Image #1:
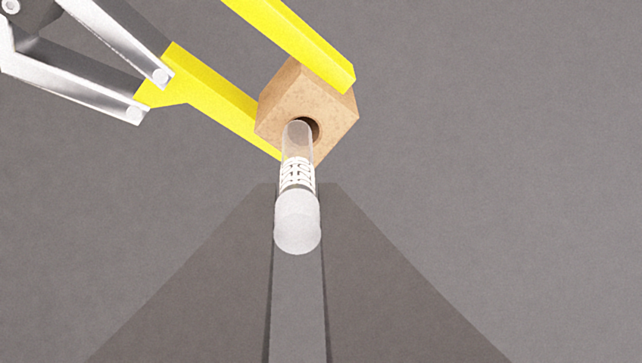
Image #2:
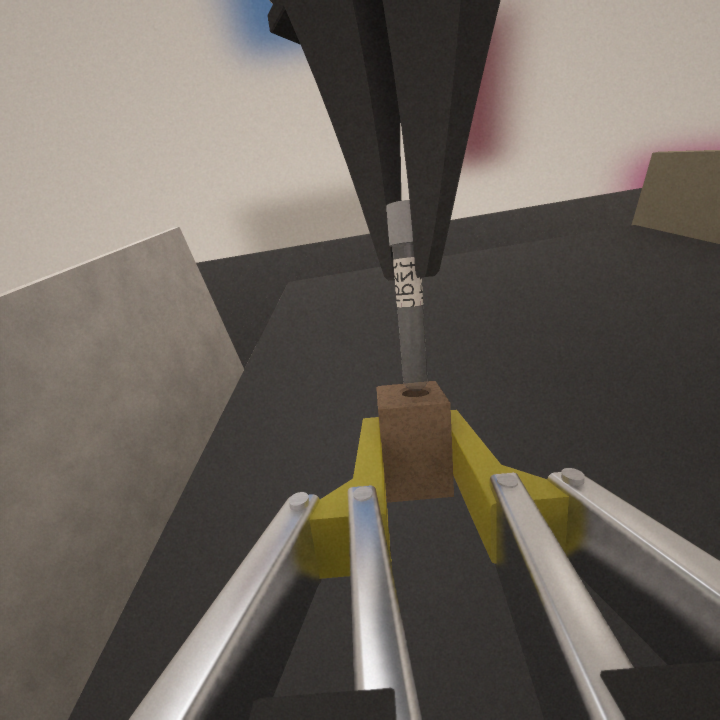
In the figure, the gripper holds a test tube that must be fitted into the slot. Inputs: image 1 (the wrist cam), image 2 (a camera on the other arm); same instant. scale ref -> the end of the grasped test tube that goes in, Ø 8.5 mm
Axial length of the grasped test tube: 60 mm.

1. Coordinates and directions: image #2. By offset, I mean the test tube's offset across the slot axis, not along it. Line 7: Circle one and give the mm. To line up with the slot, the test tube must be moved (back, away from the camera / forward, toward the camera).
Back, away from the camera, 2 mm
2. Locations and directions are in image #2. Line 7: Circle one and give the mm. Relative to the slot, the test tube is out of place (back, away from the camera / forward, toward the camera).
Forward, toward the camera, 2 mm
